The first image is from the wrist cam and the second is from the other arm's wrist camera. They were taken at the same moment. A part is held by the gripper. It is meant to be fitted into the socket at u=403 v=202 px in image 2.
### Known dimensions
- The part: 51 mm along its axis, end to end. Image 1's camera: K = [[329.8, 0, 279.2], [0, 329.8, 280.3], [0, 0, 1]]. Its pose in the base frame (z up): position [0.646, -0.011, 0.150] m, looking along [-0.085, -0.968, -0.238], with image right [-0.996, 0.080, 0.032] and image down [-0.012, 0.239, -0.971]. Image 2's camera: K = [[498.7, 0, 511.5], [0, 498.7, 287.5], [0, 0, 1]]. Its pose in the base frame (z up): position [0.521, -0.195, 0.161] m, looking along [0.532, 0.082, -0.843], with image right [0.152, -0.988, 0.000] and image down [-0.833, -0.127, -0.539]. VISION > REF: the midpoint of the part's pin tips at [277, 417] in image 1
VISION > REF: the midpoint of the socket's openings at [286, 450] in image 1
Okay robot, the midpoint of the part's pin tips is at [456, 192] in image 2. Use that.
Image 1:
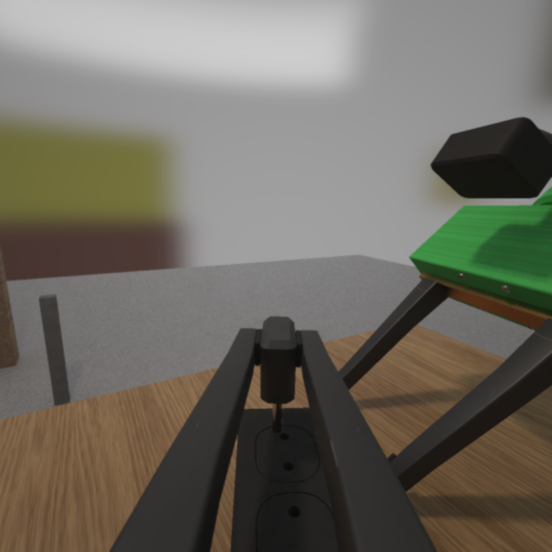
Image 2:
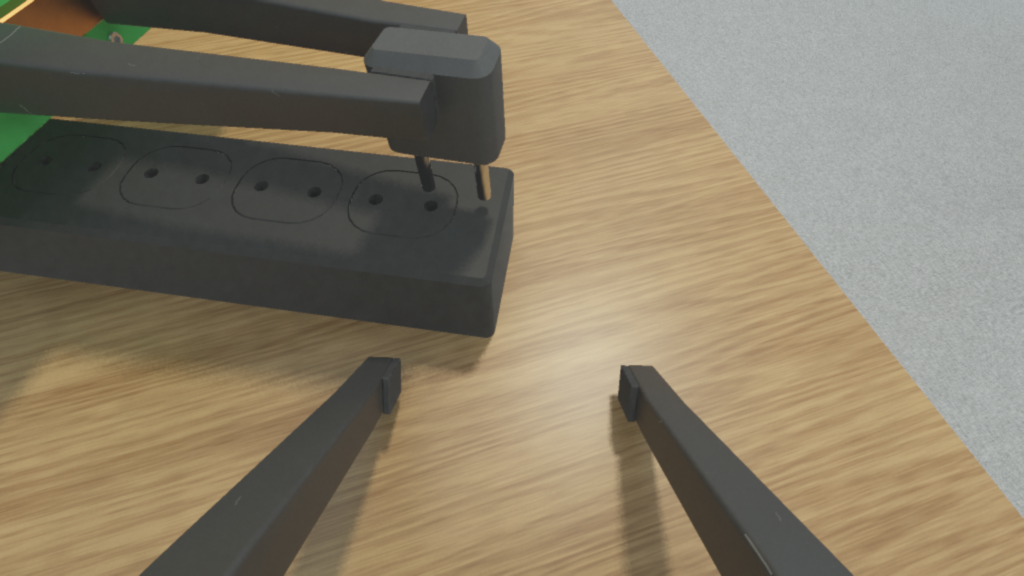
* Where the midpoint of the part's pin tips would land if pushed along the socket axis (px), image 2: [457, 201]
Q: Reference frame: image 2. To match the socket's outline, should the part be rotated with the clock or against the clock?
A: against
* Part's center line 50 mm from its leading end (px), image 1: [278, 328]
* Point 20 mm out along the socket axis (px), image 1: [287, 413]
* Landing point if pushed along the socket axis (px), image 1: [276, 425]
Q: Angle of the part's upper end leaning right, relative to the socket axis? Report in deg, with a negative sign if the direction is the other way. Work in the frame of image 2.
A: -2
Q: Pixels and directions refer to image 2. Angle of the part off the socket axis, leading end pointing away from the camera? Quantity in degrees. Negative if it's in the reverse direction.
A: -2
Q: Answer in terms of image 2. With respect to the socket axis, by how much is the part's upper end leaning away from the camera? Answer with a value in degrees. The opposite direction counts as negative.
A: +2
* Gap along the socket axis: 4 mm
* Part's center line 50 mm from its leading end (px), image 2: [430, 46]
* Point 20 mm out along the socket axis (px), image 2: [390, 157]
